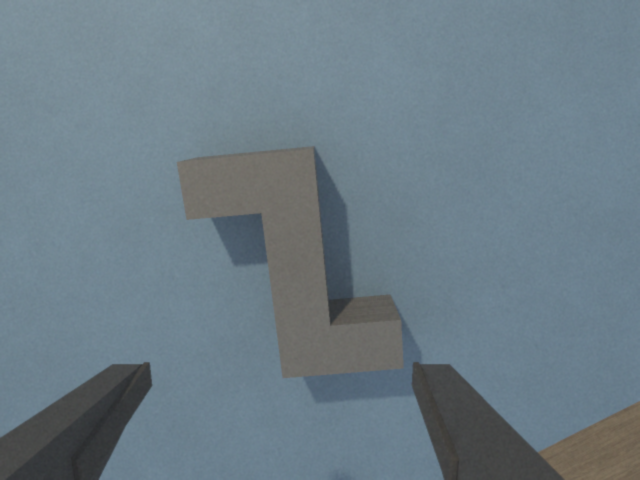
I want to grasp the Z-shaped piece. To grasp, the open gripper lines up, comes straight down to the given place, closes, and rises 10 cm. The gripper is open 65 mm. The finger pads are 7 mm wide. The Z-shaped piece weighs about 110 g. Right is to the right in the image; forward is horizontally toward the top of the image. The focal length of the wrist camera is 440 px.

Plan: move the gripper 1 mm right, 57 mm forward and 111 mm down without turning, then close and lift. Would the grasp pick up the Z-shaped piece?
No.
